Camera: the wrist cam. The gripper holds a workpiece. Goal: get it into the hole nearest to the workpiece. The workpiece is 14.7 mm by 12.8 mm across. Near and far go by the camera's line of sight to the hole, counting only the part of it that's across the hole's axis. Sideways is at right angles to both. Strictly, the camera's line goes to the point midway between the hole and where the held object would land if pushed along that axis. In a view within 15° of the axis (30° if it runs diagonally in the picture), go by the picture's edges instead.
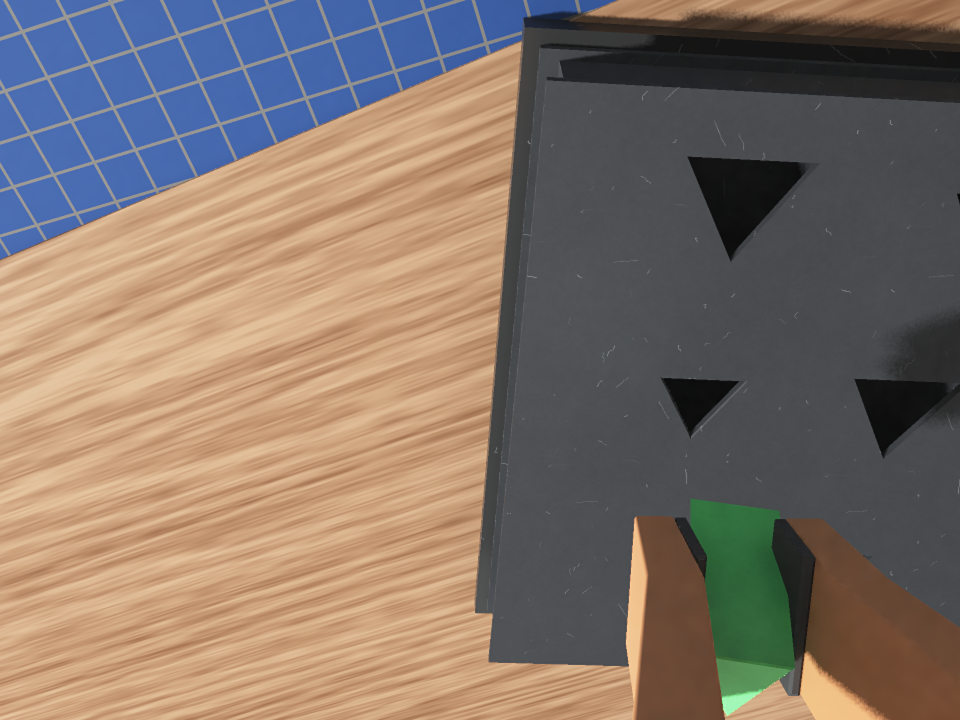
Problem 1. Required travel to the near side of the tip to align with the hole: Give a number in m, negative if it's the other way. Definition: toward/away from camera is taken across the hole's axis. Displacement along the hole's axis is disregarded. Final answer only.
-0.0005
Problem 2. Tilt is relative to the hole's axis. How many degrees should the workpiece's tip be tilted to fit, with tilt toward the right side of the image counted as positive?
-10°
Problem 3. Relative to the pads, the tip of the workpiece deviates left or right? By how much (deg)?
10° right
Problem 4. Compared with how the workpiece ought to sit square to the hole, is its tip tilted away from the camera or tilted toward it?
Away from the camera
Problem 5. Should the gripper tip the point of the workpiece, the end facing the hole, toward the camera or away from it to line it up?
Toward the camera
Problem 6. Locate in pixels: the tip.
[730, 522]
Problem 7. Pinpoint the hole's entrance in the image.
[699, 399]
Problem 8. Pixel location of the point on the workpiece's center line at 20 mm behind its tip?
[734, 610]
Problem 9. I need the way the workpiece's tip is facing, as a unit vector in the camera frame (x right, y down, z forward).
[0.17, -0.56, 0.81]
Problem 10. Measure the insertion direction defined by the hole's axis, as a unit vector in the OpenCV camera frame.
[-0.01, -0.57, 0.82]
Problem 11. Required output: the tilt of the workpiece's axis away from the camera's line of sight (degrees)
42
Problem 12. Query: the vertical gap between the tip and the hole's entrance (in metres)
0.0348
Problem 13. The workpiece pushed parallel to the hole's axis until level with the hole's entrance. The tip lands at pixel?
[693, 399]
